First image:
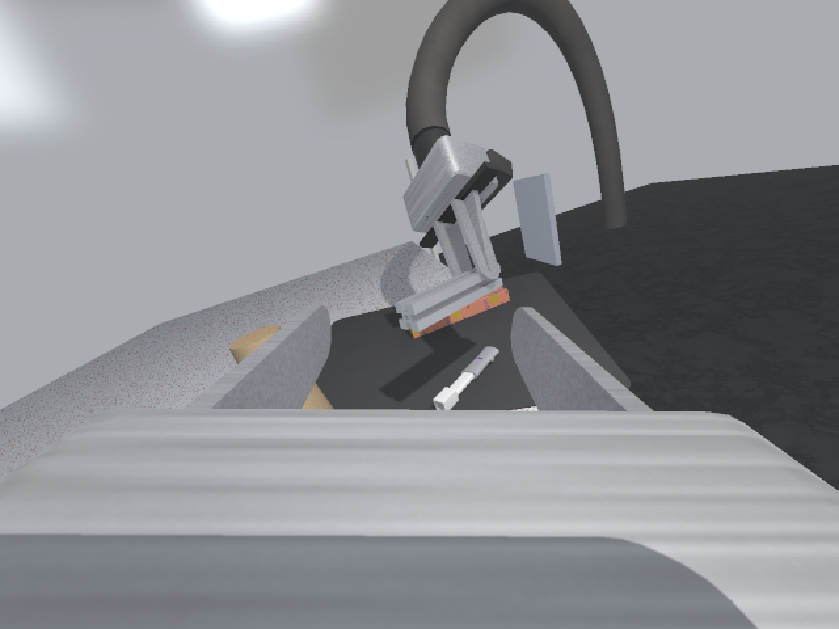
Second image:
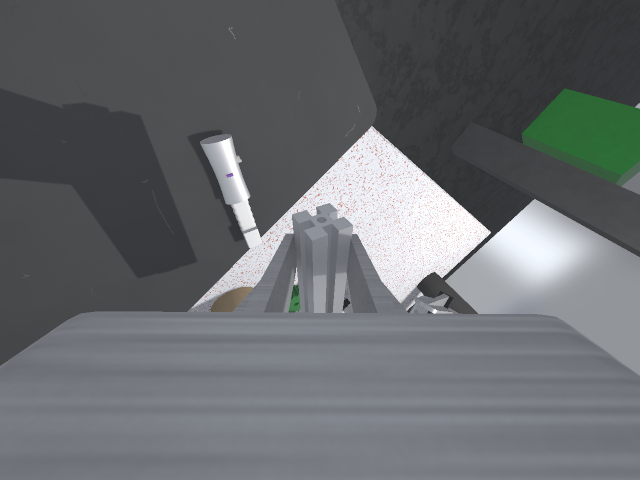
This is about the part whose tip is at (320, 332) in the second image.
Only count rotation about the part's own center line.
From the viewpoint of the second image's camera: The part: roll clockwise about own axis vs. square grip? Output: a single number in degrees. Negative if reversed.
-30

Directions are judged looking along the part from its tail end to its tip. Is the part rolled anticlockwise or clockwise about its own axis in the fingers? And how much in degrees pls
30 degrees anticlockwise
